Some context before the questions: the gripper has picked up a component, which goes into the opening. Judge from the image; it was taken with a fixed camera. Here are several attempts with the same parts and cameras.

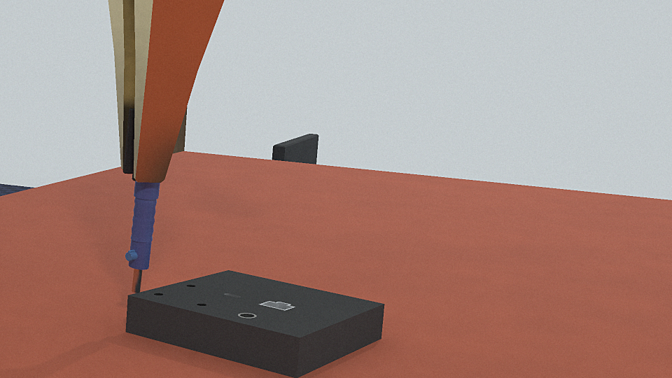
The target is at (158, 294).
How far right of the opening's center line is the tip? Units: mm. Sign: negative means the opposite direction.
-9.6
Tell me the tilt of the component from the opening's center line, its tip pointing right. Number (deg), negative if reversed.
-3
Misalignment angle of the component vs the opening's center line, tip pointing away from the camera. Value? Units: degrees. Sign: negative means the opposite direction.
5
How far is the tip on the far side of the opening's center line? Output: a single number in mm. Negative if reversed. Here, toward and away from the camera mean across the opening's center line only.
1.9
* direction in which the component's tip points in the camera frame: [-0.14, 0.97, 0.20]
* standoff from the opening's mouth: 0.3 mm

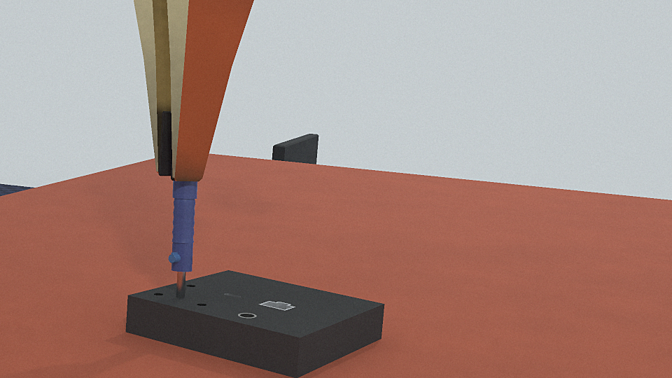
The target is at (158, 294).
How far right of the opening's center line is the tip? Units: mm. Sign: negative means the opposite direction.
9.3
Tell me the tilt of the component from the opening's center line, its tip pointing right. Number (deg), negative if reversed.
1
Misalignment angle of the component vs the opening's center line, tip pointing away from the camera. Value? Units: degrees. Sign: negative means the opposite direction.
-6
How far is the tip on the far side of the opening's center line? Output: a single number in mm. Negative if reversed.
-4.6
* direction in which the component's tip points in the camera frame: [-0.05, 1.00, 0.02]
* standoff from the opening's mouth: 0.3 mm

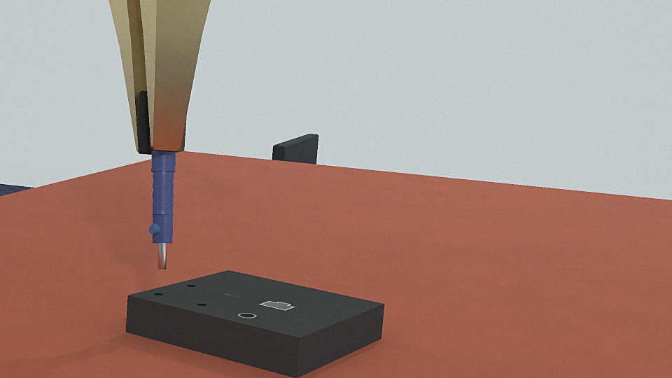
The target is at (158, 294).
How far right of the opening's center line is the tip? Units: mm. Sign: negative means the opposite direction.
0.8
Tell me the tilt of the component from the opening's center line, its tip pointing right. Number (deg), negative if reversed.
3
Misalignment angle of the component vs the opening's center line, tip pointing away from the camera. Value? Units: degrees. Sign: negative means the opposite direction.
-13
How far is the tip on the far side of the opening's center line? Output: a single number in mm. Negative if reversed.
2.3
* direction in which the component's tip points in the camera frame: [0.00, 1.00, -0.09]
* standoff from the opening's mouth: 10.3 mm

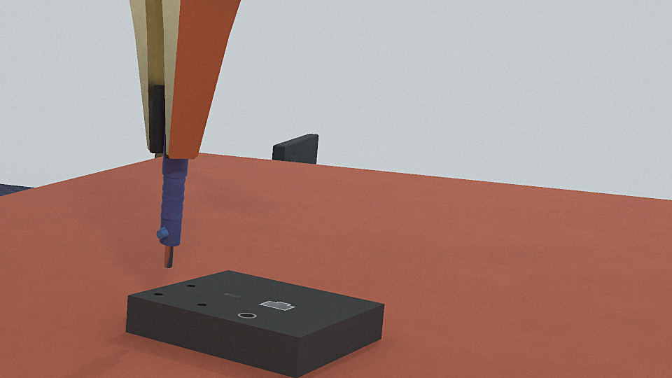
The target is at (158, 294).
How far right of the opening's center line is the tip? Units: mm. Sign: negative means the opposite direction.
3.2
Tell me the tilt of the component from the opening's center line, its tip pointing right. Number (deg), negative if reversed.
0
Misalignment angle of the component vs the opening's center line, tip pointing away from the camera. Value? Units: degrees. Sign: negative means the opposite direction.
14
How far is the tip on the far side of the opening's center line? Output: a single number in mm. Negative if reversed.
-4.2
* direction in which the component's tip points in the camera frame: [-0.13, 0.93, 0.36]
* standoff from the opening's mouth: 13.4 mm

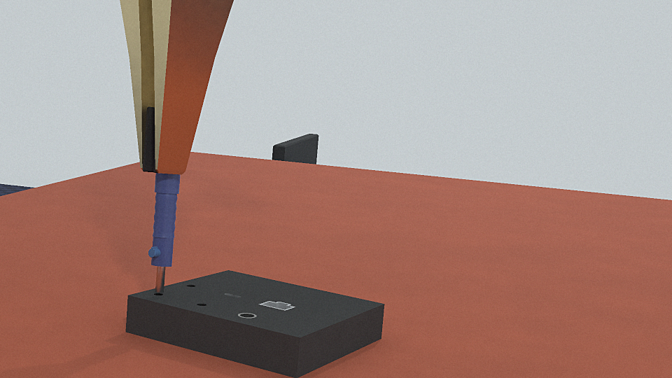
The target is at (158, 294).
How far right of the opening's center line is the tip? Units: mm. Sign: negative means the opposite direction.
0.3
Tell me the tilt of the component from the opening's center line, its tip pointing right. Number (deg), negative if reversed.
-1
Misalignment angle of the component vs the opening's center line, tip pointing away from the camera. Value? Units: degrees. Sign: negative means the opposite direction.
-6
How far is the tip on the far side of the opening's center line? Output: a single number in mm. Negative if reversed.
-4.1
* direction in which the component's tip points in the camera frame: [-0.07, 1.00, 0.01]
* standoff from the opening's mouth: 2.0 mm

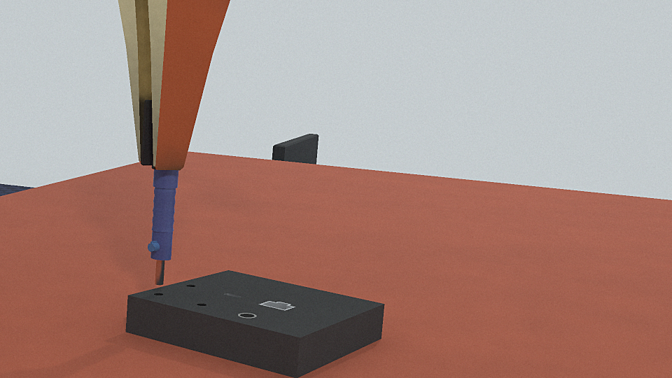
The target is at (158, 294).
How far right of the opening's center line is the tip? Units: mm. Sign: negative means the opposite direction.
0.0
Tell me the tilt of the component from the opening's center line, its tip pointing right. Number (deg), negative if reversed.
0
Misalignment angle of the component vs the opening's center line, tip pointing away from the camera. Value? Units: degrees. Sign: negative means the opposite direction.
0
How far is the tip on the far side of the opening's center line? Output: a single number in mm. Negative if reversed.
0.0
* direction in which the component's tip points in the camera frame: [-0.08, 0.99, 0.12]
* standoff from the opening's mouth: 4.4 mm

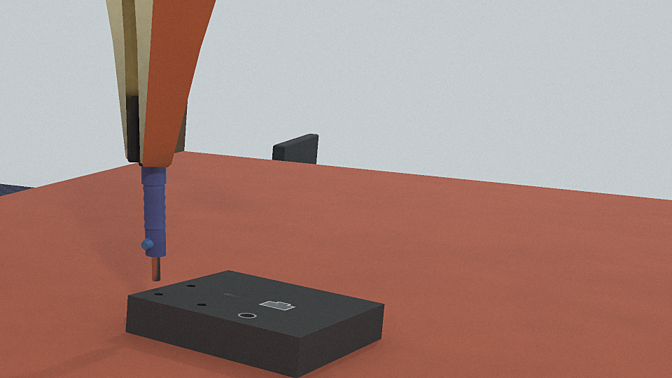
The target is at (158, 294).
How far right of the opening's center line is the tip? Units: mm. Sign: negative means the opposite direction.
-1.3
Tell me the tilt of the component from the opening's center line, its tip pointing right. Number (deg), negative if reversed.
5
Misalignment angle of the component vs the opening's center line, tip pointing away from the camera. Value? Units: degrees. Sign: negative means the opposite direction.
4
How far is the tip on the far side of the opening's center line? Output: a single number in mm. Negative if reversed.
-2.4
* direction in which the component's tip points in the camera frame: [-0.02, 0.98, 0.20]
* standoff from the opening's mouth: 6.6 mm
